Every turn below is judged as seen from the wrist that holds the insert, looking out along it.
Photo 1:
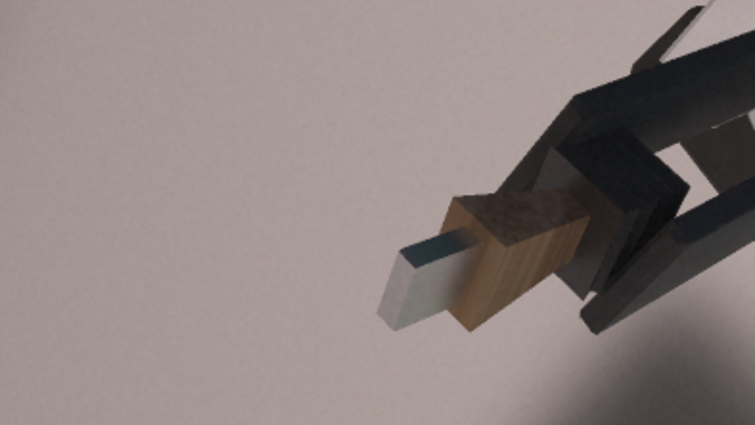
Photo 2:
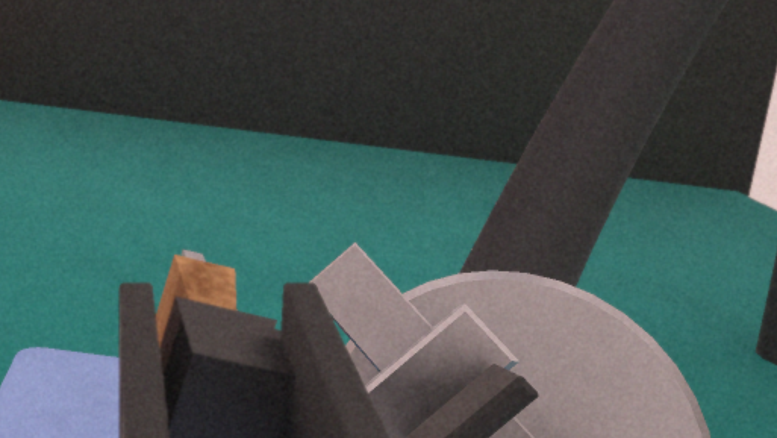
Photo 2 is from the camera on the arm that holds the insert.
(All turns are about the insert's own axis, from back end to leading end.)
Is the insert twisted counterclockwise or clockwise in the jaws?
Clockwise
